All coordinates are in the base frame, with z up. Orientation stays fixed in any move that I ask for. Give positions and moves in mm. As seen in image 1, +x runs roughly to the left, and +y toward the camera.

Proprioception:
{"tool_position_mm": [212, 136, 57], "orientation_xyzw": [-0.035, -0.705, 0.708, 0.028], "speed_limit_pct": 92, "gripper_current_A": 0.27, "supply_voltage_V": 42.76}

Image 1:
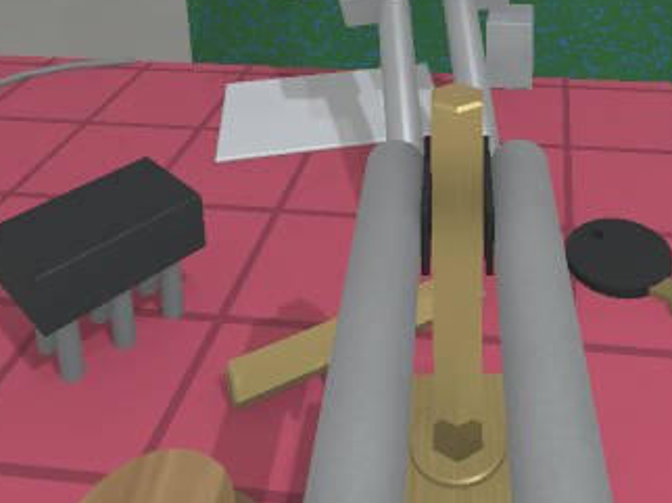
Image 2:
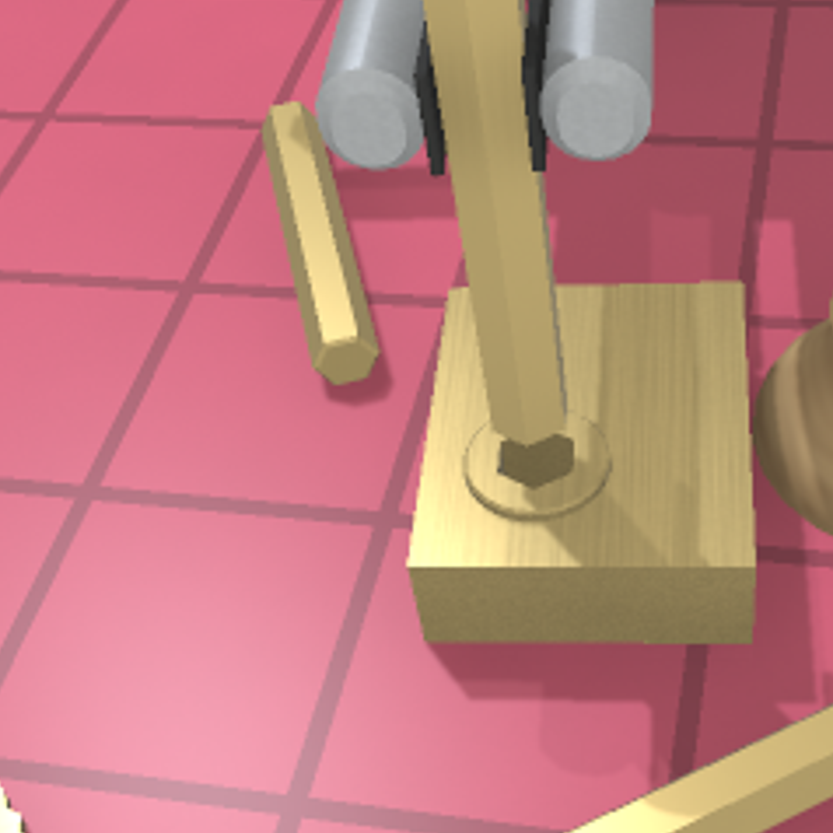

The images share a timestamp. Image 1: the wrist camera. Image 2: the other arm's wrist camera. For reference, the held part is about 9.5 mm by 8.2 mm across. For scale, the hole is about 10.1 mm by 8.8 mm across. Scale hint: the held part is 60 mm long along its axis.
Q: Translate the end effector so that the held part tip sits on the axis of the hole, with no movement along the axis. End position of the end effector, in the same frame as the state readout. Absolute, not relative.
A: [212, 136, 57]
